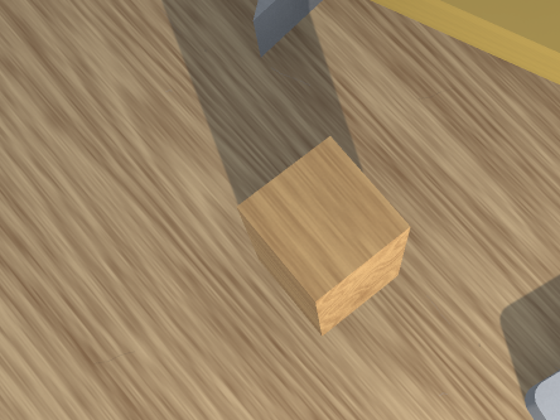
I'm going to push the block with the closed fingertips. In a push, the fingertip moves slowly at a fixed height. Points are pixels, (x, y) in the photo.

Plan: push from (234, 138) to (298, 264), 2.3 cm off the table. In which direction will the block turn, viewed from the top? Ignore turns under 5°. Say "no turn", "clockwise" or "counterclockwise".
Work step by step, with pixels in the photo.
In the photo, it goes mostly down.
The center of mass is at (325, 244). Projected to the push's height, it's at (326, 248).
The push's line passes left of the center of mass.
Pushing down, left of the center of mass, turns it counterclockwise.
Answer: counterclockwise
